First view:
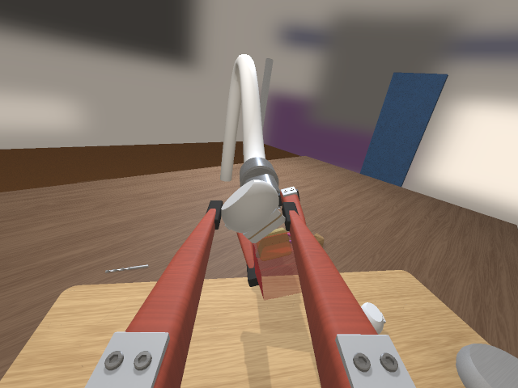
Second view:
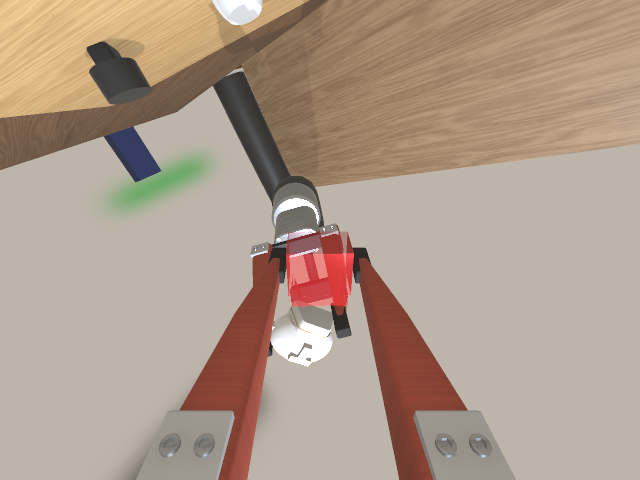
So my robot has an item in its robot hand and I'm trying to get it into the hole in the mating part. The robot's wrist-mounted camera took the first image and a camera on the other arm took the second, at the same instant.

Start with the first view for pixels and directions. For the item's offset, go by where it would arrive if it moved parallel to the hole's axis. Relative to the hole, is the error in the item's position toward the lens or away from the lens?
Away from the lens
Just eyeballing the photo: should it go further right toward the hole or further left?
It should go further right.
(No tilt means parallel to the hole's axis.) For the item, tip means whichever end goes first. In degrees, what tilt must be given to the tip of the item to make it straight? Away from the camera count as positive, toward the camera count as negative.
+4.1°
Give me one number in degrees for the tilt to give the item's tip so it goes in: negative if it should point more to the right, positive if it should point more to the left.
+28.3°
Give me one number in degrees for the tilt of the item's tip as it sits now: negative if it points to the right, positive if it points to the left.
-28.3°
